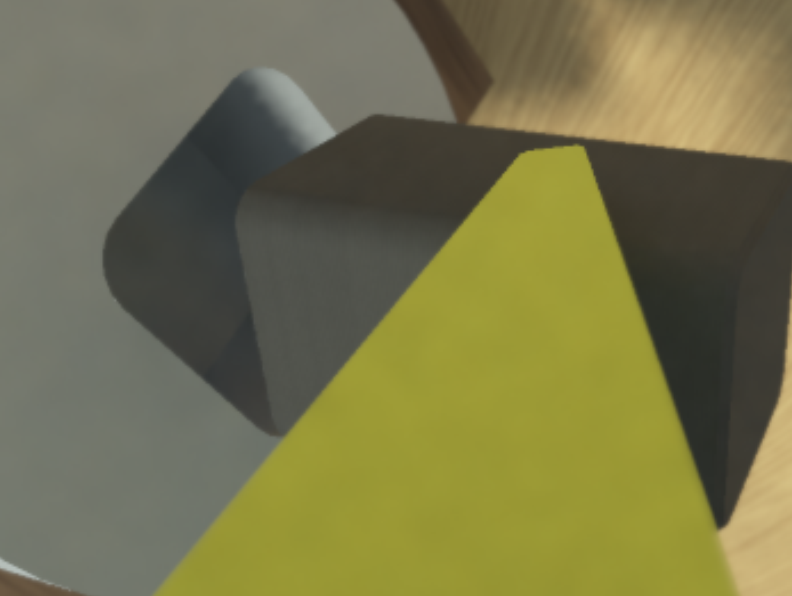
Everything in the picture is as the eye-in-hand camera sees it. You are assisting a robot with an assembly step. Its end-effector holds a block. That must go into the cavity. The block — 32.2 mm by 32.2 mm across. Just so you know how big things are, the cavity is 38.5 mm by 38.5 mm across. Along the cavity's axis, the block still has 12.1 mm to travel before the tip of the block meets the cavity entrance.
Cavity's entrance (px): x=278, y=255
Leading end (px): x=329, y=270
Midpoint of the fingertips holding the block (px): x=588, y=286
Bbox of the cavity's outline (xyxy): [75, 42, 426, 459]
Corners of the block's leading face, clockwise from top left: x=229, y=199, x=379, y=113, x=403, y=322, x=276, y=439
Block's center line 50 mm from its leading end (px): x=725, y=336
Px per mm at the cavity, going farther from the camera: 6.3
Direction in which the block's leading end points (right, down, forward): [-0.94, -0.16, 0.30]
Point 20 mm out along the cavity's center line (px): x=385, y=252
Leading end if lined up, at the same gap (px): x=340, y=253
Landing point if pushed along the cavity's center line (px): x=267, y=271
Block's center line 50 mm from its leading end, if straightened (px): x=677, y=265
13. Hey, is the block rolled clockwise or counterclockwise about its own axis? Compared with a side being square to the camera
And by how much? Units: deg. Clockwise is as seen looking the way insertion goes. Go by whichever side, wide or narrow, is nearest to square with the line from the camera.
Counterclockwise, 30.1°
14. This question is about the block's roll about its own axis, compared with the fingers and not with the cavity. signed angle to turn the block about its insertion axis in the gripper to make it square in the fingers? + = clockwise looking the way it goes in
-24.6°
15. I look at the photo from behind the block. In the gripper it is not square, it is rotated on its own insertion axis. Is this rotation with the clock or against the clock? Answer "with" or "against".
with
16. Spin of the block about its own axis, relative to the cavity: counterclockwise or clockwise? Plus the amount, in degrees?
Clockwise, 24.6°
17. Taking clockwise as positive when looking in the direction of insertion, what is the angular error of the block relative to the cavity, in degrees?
24.6°
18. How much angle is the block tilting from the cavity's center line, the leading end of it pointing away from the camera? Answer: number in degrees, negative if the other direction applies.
-16.9
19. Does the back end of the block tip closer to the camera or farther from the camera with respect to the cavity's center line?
Farther
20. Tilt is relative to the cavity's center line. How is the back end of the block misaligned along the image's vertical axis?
Tilted down
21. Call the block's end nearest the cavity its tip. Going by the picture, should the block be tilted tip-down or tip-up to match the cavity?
tip-down
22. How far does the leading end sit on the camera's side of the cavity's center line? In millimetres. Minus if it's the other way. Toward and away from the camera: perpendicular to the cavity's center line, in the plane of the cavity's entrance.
+1.9
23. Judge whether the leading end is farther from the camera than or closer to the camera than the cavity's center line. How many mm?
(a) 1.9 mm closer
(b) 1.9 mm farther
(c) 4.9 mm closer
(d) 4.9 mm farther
a
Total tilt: 19.1°
